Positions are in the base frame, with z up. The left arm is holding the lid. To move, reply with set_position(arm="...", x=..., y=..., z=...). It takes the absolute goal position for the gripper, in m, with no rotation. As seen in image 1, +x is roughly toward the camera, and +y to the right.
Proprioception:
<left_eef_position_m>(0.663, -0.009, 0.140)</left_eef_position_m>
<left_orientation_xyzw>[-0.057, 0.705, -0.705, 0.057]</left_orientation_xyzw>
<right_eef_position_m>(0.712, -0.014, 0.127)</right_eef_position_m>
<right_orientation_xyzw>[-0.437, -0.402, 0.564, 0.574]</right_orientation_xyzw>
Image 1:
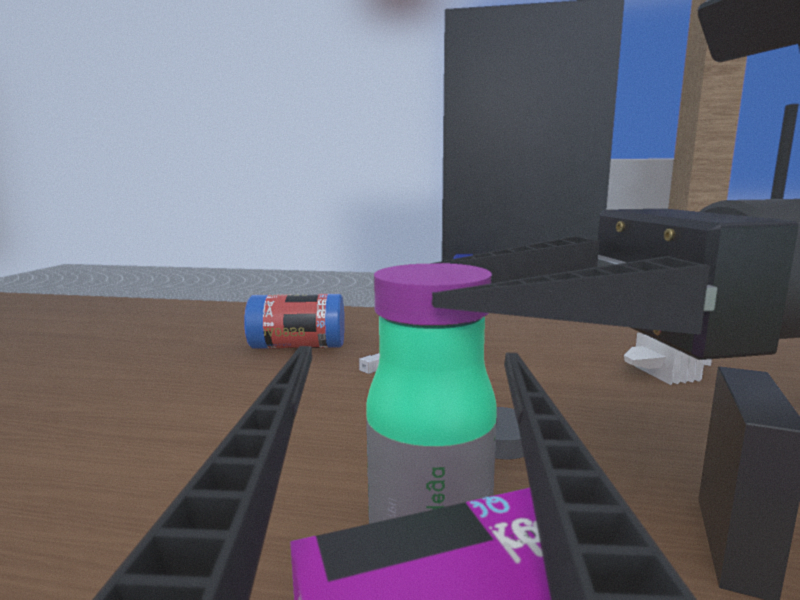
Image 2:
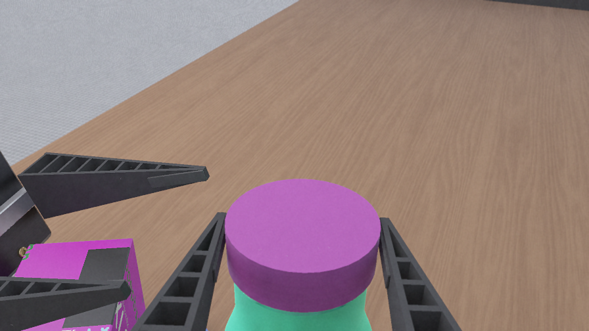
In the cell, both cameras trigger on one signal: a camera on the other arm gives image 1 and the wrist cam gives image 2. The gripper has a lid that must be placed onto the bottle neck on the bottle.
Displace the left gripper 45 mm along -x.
set_position(arm="left", x=0.618, y=-0.009, z=0.140)
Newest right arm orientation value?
[-0.437, -0.402, 0.564, 0.574]
